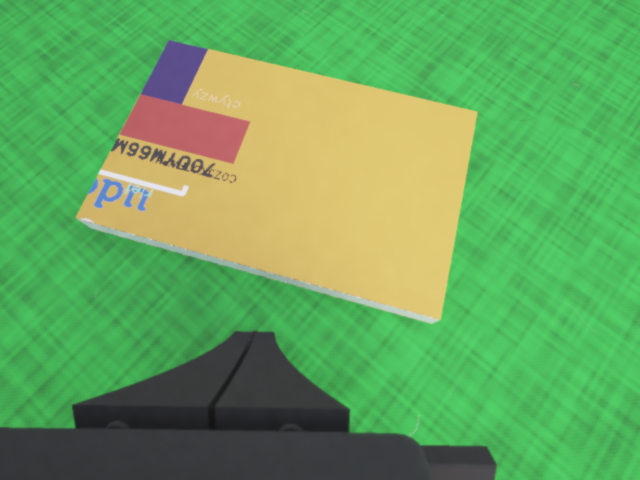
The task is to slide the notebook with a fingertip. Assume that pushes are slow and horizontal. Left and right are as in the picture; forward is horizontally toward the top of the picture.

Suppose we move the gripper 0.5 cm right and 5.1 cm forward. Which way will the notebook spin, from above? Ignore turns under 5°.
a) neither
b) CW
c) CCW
a
